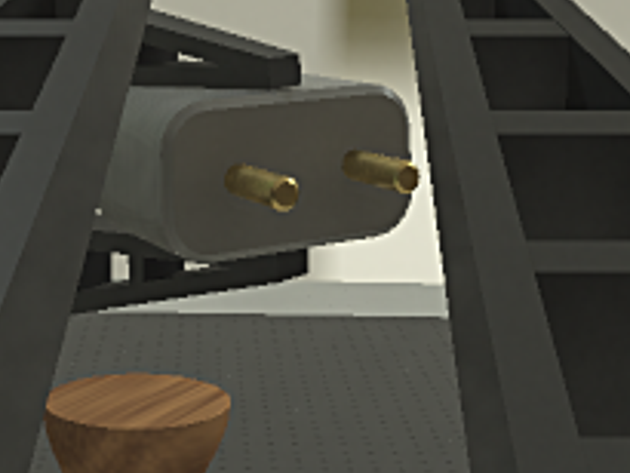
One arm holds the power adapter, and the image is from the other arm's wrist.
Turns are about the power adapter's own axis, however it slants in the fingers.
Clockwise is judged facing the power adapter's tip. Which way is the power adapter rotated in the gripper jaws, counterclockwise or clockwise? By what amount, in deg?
0°
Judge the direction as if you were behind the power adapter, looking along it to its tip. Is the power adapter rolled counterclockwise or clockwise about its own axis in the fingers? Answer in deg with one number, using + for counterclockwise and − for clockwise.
0
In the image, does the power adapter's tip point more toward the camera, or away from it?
toward
